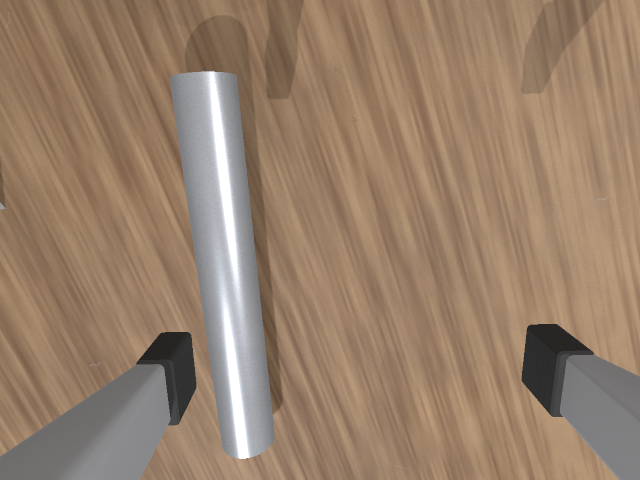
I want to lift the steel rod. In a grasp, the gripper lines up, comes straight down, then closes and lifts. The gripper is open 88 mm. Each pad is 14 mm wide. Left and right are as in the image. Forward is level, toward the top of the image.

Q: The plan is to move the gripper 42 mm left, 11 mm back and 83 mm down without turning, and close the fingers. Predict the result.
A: It's held firmly, and lifts cleanly.

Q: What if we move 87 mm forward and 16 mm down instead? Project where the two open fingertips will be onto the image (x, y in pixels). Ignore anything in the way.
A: [188, 20] and [532, 13]

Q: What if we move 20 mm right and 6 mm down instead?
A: [272, 348] and [582, 341]
